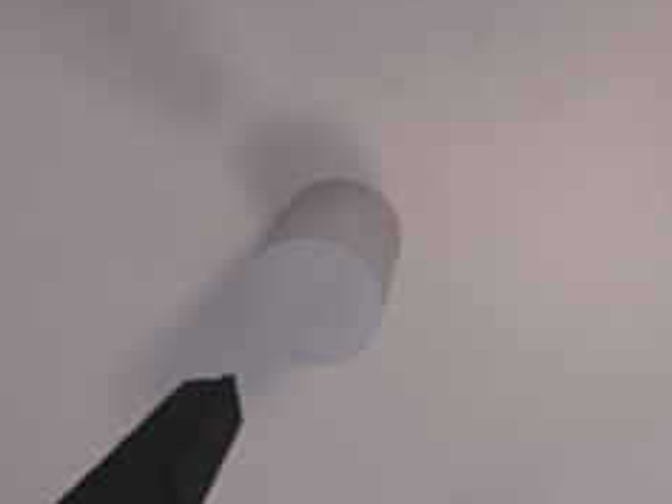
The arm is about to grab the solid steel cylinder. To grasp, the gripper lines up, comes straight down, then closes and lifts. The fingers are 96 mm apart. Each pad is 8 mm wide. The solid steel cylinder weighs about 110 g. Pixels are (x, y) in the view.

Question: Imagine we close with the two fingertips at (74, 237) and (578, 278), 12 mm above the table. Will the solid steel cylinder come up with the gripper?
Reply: Yes.
